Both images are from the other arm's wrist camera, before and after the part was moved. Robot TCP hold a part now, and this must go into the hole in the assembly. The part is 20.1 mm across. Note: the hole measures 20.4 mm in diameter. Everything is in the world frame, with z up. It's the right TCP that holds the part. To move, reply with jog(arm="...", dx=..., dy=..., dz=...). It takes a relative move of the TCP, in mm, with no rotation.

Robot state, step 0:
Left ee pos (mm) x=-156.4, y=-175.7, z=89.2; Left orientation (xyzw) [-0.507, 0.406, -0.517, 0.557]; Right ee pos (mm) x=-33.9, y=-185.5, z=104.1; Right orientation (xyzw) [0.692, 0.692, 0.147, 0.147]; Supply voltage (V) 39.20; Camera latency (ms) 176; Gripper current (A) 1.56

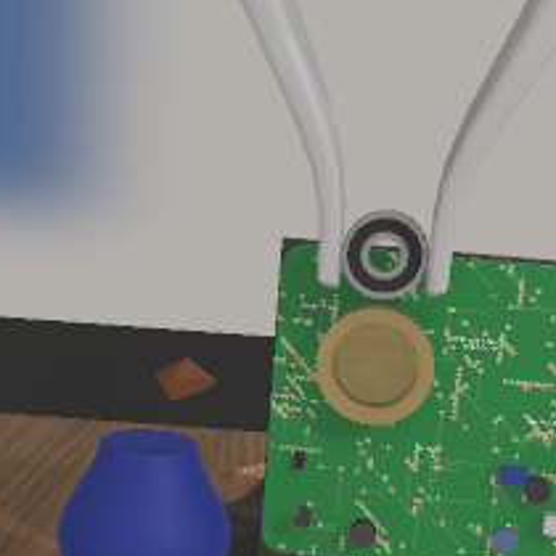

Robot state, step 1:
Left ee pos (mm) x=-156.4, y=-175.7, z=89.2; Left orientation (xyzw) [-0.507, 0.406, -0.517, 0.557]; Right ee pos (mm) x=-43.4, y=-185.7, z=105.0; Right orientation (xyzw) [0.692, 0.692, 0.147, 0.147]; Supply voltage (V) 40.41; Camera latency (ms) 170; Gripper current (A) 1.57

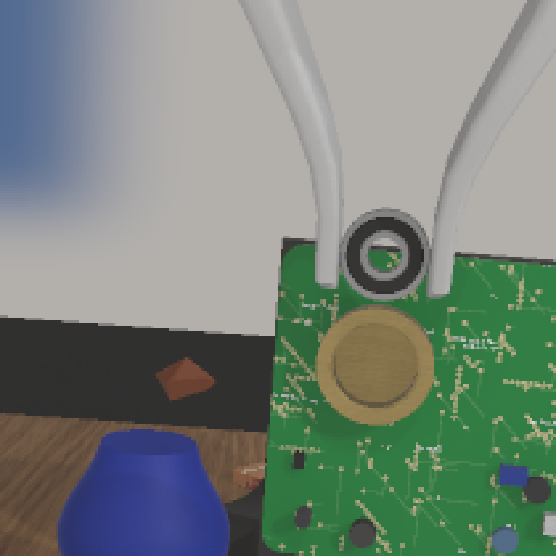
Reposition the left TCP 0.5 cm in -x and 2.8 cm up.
jog(arm="left", dx=-5.0, dy=0.0, dz=28.0)
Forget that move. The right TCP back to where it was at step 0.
jog(arm="right", dx=9.5, dy=0.2, dz=-0.9)
